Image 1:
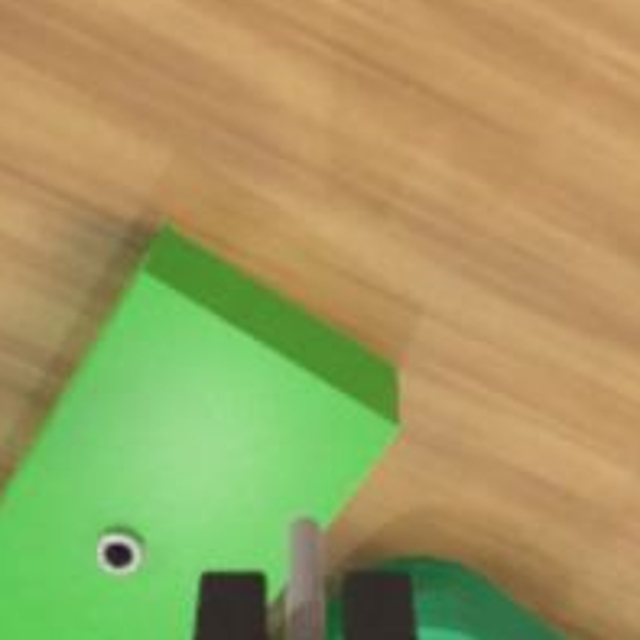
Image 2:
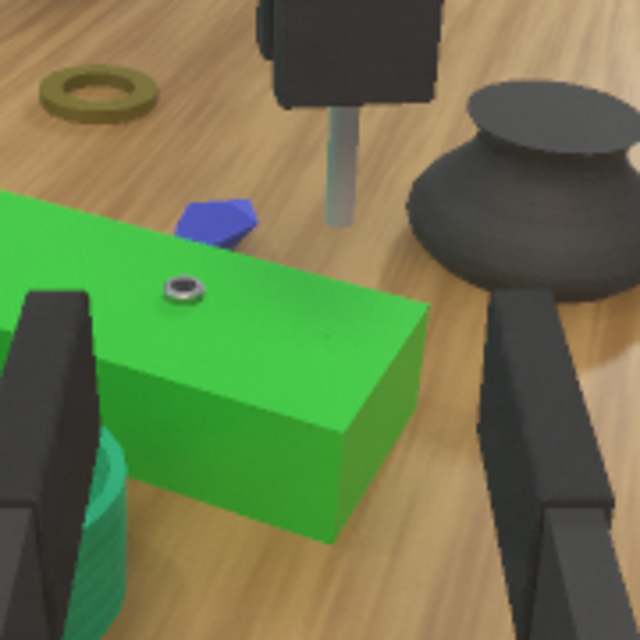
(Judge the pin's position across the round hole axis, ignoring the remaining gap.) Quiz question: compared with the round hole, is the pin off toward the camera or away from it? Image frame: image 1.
Toward it
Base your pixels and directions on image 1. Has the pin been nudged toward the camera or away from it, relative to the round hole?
Toward it
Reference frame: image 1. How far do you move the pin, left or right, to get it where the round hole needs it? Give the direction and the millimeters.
26.1 mm left
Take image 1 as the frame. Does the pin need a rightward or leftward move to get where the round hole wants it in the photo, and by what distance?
Leftward, 26.1 mm
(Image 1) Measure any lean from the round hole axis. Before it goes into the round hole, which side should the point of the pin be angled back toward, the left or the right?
It should be angled back toward the right.
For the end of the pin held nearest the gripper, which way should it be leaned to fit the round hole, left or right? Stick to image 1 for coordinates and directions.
left
